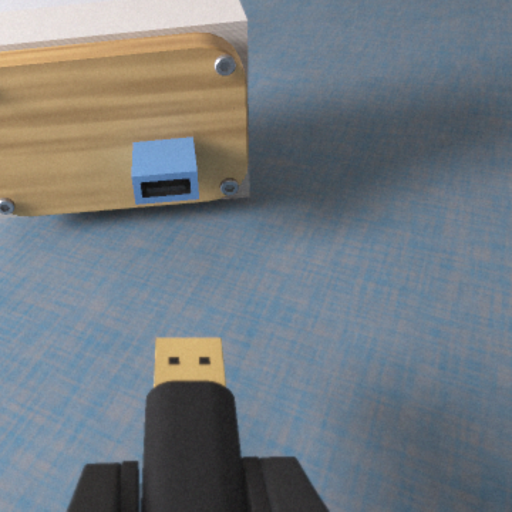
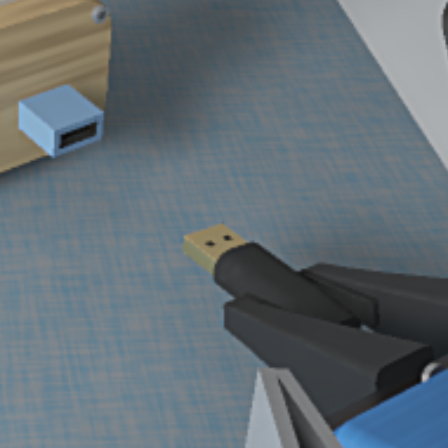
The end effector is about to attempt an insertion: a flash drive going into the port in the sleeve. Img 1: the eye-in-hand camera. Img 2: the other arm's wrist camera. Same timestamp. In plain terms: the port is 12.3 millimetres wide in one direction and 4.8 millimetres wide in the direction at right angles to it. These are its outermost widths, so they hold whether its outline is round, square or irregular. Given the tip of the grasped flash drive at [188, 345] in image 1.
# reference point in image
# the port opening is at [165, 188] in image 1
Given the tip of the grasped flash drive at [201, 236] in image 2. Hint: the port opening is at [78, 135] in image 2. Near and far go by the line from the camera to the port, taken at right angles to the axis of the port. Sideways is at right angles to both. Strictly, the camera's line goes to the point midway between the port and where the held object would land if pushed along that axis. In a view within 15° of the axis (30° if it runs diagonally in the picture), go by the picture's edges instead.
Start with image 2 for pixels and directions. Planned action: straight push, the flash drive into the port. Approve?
Not yet. Tilt the flash drive's rear end 2° down in the image and 5° farther from the camera, pivoting on its tip. Twist it 4° counterclockwise, as seen from its rear end. Move the flash drive 4.0 mm closer to the camera. Then slide it straight in.

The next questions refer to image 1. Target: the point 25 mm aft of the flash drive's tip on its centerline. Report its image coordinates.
[192, 474]

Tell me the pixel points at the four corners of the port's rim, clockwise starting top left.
[140, 182], [189, 178], [191, 193], [142, 198]

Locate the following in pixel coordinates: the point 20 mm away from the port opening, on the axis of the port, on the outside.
[168, 241]

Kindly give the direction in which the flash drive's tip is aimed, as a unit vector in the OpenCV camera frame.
[0.02, -0.49, 0.87]

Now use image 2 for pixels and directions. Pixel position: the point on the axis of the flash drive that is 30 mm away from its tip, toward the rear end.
[291, 304]

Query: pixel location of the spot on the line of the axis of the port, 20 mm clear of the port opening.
[126, 174]

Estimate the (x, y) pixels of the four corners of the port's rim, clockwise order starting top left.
[60, 134], [97, 120], [96, 135], [59, 149]

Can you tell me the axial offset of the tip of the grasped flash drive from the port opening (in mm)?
45.9 mm

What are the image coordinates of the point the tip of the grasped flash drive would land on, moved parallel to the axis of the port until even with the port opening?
[86, 140]

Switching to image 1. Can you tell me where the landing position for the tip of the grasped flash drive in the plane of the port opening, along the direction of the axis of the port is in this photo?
[177, 196]
